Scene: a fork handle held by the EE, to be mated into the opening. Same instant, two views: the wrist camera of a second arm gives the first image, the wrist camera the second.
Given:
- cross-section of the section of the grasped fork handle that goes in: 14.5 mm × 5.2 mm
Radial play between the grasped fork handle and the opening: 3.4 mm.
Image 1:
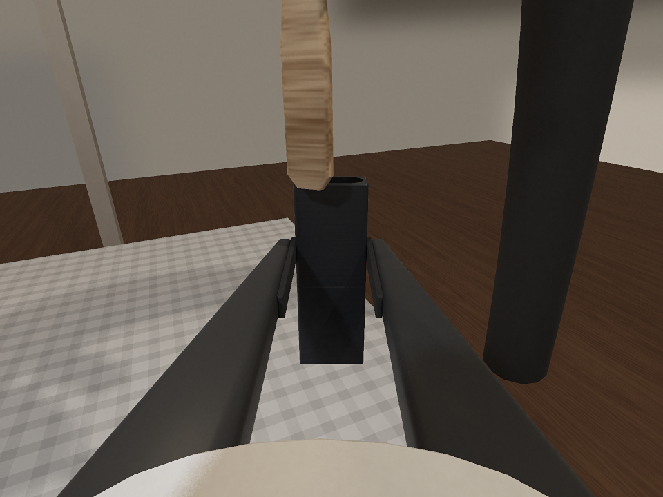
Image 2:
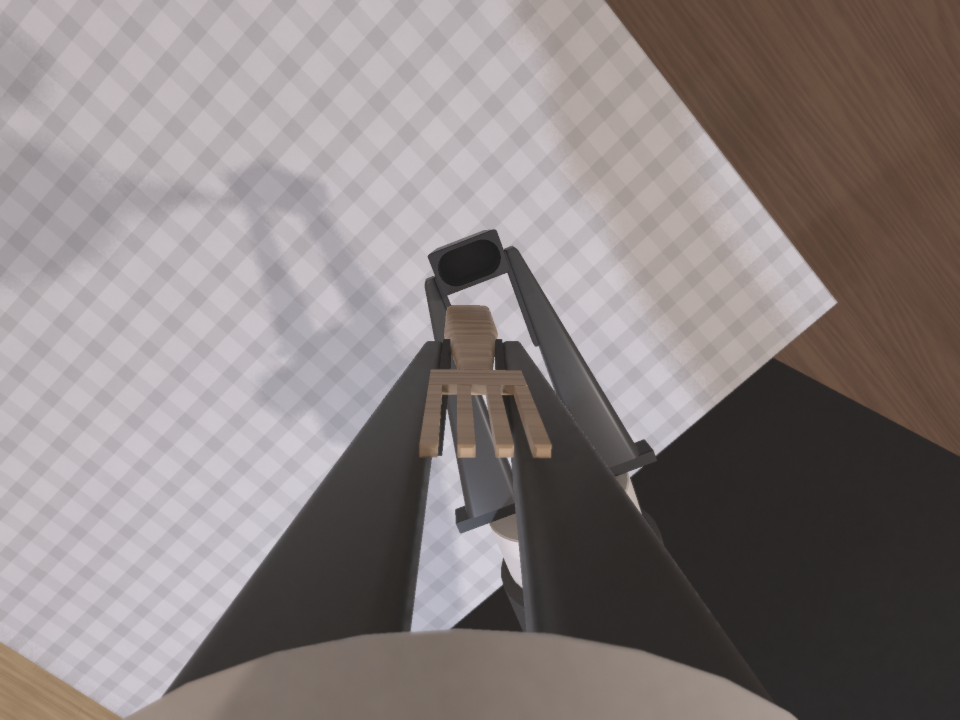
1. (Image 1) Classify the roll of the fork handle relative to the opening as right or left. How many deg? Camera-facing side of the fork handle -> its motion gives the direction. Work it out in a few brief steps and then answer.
Across its leading end, its midline runs from (297, 186) to (323, 189)
Matched to the opening, that would run from (296, 188) to (325, 187)
So it's rolled about 22° left
=> left, 22°
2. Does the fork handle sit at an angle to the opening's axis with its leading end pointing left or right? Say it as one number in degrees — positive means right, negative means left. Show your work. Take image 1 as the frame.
Leading end at (310, 188)
30 mm back along its center line: (306, 79)
If it were straight, that would be at (308, 79)
The difference has a component of 1.5 px left
At about 3.68 px/mm, that's 1.5 / 3.68 = 0.4 mm
Its tail end leans asin(0.4 / 30) = 1° that way, so its leading end points right
=> 1
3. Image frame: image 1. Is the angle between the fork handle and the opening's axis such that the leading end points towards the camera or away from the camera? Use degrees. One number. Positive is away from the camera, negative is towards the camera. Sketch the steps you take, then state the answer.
If it were straight, the fork handle would be seen about 78° from end-on
It's seen about 76° from end-on
Its tail end leans 78 - 76 = 2° towards the camera, so its leading end points away from the camera
=> 2
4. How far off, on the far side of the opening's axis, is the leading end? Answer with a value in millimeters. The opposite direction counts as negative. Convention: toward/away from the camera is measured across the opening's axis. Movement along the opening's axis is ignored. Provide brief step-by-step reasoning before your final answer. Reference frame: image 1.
Leading end at (310, 188), opening at (331, 179)
Gap along the axis ≈ 0.2 mm
Pushed straight in, it lands at (310, 188)
Its miss has a component of 8.7 px towards the camera
Scale that way ≈ 0.61 px/mm
Offset = 8.7 / 0.61 = 14.3 mm
=> -14.3
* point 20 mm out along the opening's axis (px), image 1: (330, 117)
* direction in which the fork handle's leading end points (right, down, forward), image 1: [0.01, 0.93, 0.37]
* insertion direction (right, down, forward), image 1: [0.00, 0.94, 0.34]
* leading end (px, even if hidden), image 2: (468, 310)
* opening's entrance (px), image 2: (469, 263)
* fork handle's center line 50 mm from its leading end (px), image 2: (472, 346)
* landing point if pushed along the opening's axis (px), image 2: (468, 310)
